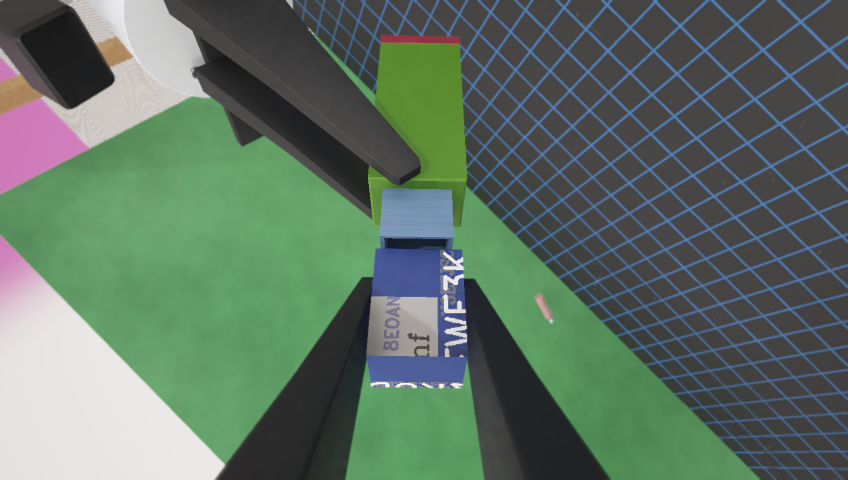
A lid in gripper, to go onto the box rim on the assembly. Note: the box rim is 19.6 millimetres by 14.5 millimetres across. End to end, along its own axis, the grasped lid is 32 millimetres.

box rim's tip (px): [416, 251]
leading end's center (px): [418, 268]
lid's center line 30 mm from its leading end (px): [416, 366]
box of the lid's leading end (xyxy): [375, 247, 462, 286]
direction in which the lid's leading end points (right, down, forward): [0.01, -0.78, 0.62]
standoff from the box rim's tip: 1 mm
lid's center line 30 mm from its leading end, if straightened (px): [416, 369]
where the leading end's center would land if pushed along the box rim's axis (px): [418, 265]
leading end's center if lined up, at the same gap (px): [416, 254]
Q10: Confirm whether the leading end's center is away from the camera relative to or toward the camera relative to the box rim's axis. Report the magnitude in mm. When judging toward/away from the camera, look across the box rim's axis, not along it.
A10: away, 7 mm
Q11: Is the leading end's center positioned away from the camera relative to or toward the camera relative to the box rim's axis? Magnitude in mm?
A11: away, 7 mm
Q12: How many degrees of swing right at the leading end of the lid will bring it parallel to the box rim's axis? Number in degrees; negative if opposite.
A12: 0.0
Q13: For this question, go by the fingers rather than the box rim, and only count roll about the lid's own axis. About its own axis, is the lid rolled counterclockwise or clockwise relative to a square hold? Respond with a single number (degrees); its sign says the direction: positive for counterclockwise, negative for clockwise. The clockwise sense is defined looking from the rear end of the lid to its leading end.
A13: 0.0
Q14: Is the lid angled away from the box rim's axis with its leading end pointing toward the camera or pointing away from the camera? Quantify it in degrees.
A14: away, 4.1°
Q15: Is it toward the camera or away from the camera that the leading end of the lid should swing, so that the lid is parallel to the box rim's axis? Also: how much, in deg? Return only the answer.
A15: toward, 4.1°
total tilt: 4.1°
